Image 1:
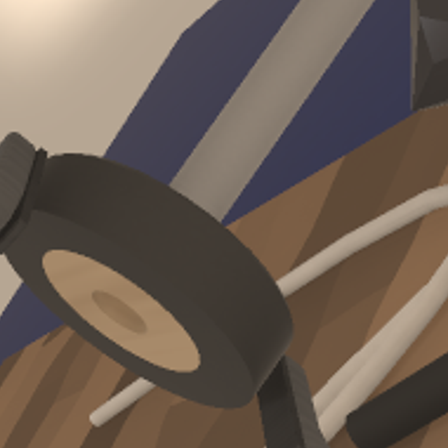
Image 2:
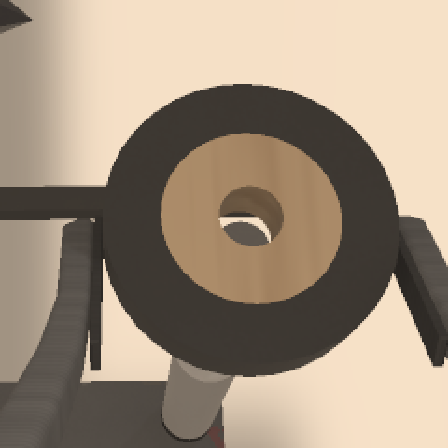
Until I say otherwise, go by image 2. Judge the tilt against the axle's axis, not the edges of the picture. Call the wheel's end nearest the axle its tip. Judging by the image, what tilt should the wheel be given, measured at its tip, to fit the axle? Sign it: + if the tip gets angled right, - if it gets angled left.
2°

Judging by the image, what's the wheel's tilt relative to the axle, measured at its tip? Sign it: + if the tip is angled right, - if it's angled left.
-2°

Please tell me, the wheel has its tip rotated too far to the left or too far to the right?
Too far to the left.
